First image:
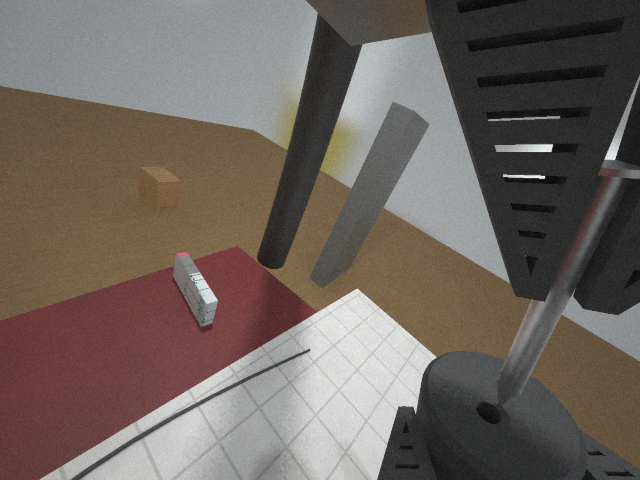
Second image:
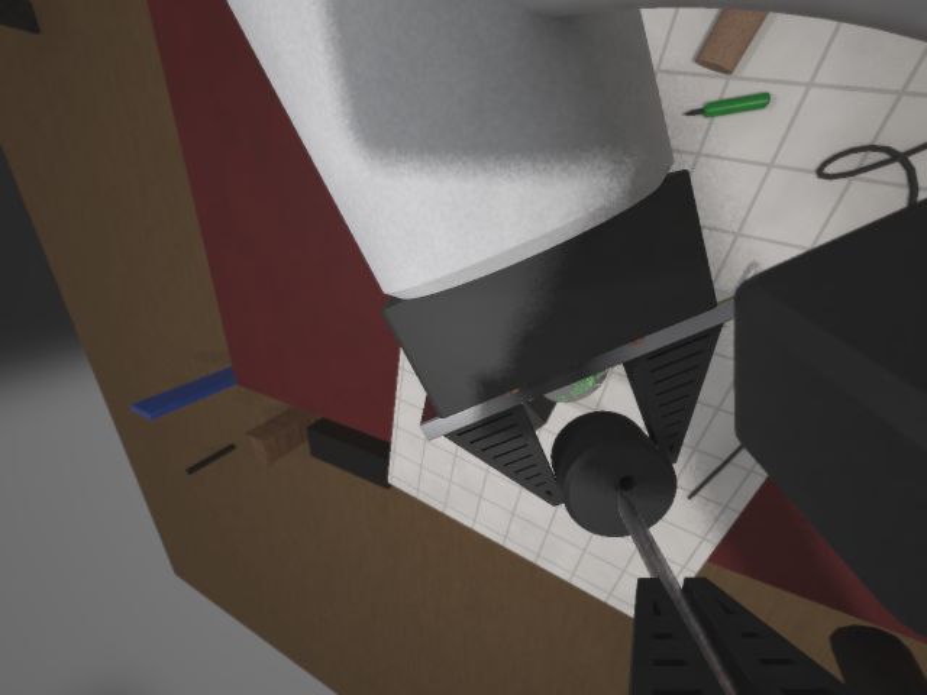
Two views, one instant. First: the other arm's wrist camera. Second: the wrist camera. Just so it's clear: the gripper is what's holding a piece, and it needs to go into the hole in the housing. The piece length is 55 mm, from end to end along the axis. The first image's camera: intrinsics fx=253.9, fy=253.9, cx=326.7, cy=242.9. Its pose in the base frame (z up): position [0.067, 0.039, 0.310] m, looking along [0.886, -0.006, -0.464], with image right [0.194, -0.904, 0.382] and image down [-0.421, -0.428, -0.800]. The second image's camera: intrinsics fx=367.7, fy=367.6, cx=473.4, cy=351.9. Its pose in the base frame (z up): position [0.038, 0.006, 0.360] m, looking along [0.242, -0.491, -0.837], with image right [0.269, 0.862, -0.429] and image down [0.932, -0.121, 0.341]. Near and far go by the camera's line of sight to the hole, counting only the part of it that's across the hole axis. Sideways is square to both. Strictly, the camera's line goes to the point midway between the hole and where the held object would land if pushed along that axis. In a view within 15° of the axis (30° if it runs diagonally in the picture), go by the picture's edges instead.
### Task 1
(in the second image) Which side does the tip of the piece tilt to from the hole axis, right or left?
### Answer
right

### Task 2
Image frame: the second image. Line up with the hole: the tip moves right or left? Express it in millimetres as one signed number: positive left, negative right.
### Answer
-3.6

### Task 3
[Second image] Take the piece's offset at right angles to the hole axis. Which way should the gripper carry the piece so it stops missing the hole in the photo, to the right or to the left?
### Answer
It should carry it to the right.

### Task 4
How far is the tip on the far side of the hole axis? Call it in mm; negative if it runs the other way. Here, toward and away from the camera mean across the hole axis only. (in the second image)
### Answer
+1.2

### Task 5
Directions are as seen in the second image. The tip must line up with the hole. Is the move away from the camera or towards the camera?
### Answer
towards

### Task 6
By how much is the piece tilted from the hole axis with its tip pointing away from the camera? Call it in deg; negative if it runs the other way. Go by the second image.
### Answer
+2

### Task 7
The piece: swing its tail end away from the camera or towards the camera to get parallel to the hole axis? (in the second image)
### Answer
away
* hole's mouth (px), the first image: [488, 412]
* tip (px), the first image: [499, 404]
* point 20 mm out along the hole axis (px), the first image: [511, 349]
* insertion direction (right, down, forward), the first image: [0.04, 0.91, 0.42]
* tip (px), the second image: [618, 492]
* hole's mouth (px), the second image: [627, 483]
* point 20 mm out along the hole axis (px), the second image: [660, 534]
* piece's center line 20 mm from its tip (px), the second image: [645, 544]
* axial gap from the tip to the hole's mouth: 0.2 mm
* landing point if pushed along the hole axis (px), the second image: [618, 491]
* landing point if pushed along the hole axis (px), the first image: [499, 405]
